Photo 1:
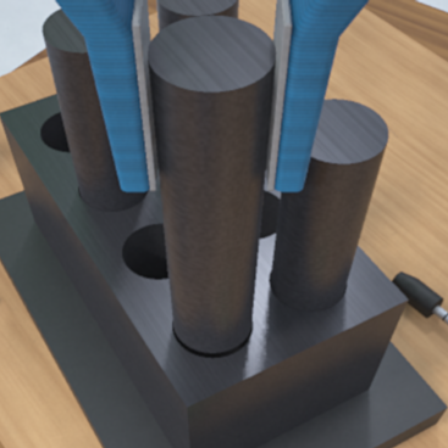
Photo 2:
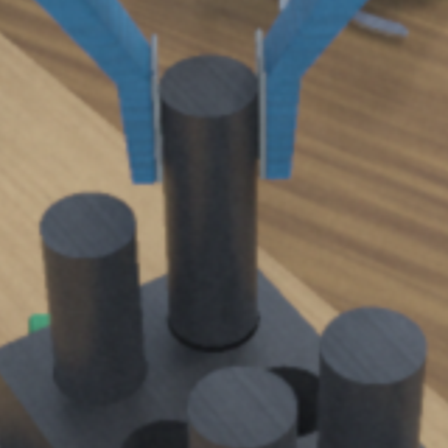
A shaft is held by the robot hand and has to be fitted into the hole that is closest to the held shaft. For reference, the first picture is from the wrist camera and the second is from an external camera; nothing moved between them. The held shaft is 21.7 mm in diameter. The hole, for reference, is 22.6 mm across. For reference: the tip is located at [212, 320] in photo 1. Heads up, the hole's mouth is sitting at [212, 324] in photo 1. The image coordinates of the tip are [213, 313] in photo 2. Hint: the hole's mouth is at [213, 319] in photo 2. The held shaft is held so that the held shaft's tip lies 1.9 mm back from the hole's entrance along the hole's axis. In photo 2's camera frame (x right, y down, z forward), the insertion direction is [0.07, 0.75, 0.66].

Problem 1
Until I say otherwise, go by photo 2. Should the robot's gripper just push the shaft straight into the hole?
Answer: Yes. It's lined up and straight, so push it straight in.

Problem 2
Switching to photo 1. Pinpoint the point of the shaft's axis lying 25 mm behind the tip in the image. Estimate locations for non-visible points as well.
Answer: [212, 253]

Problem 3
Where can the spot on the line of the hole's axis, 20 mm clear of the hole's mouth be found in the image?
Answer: [212, 273]

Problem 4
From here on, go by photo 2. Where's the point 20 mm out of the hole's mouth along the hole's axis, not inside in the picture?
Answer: [211, 259]

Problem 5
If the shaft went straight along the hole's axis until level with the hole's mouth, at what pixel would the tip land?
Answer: [213, 319]

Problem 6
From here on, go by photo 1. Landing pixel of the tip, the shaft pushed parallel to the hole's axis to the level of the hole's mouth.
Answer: [212, 324]

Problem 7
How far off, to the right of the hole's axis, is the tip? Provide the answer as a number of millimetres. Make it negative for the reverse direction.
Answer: 0.0
